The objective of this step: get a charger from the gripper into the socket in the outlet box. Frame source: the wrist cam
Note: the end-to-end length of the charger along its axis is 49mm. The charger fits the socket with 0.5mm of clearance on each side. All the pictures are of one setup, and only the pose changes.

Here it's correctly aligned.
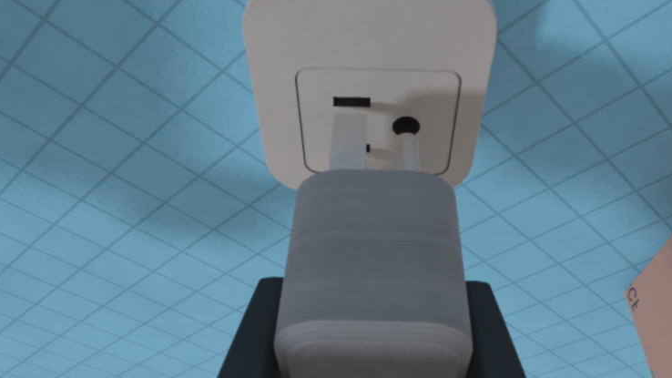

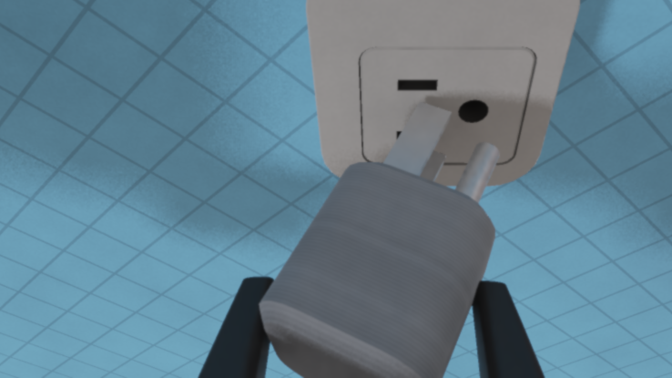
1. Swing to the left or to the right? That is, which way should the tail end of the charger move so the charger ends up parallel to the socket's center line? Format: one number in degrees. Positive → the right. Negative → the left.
26

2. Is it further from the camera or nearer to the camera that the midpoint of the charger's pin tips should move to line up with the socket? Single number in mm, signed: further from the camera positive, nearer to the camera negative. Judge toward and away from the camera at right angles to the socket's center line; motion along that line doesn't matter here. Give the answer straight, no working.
-3.7

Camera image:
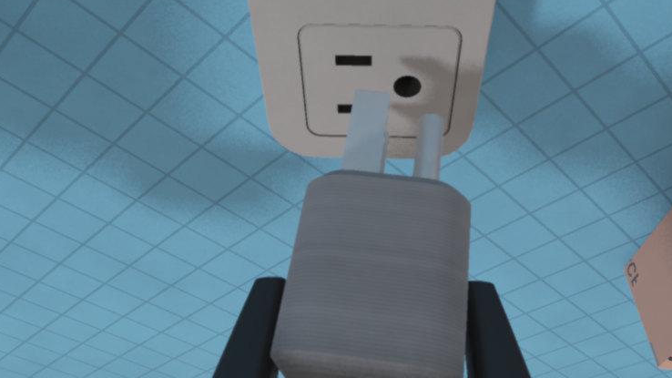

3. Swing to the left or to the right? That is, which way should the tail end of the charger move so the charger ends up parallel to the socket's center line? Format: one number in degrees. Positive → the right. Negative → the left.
7

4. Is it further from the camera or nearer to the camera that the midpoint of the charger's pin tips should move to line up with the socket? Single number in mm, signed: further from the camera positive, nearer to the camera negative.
2.5

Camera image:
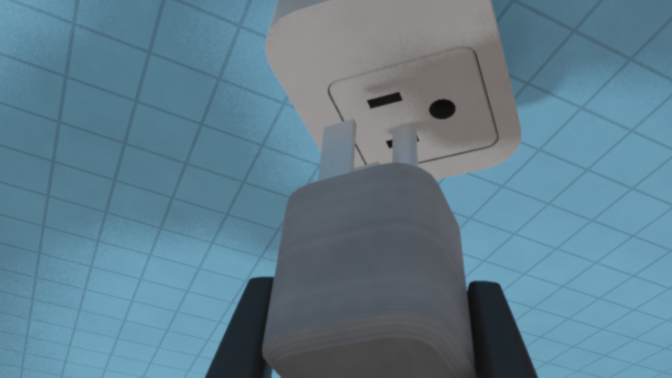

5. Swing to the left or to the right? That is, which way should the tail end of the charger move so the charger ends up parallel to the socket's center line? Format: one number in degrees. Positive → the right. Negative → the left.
0

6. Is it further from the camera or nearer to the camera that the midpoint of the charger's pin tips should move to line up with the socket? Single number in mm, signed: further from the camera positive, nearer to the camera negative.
3.7

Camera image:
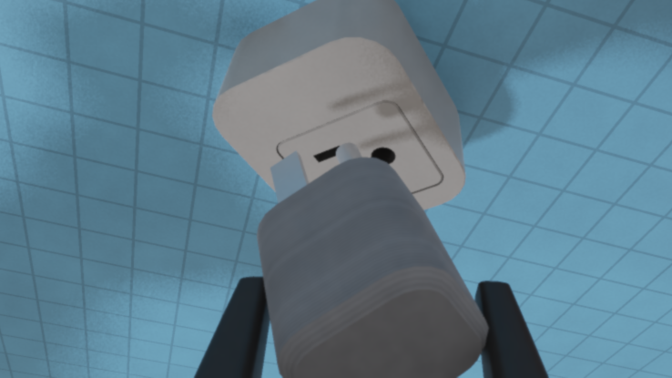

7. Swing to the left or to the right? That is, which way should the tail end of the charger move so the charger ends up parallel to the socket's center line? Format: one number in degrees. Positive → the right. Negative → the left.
-17

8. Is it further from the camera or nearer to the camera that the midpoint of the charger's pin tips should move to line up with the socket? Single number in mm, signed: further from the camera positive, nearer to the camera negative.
11.0

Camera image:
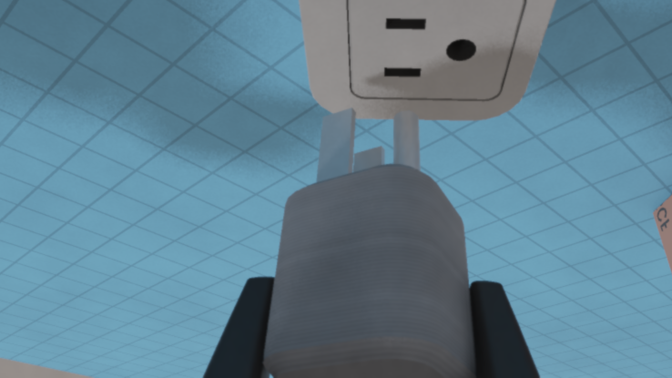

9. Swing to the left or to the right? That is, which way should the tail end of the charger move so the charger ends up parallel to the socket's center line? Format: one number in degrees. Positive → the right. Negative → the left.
0

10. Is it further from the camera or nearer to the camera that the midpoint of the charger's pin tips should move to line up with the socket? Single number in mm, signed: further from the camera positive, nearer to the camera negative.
-8.8

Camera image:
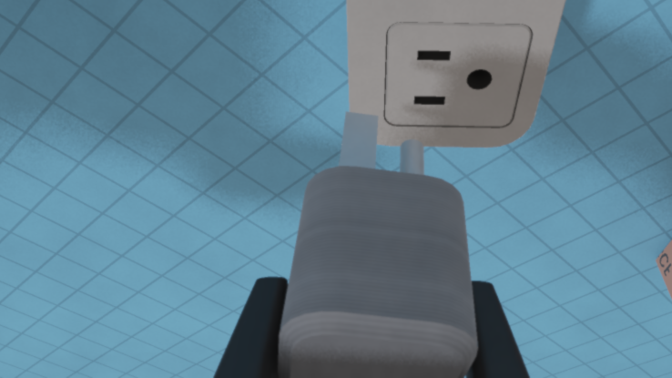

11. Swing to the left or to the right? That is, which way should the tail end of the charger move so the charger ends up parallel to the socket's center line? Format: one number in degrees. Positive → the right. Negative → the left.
1

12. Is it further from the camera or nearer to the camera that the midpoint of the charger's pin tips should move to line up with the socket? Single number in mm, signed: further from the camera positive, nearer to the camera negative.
2.2

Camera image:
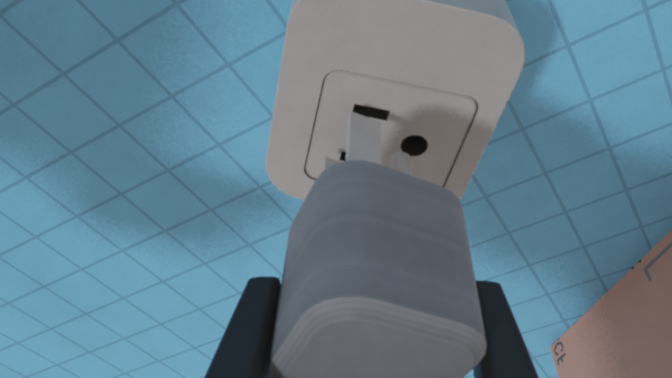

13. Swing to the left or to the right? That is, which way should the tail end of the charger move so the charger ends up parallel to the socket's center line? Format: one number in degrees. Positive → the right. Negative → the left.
0

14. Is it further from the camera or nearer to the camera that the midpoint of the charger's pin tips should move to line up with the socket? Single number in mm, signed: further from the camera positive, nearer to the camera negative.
1.1
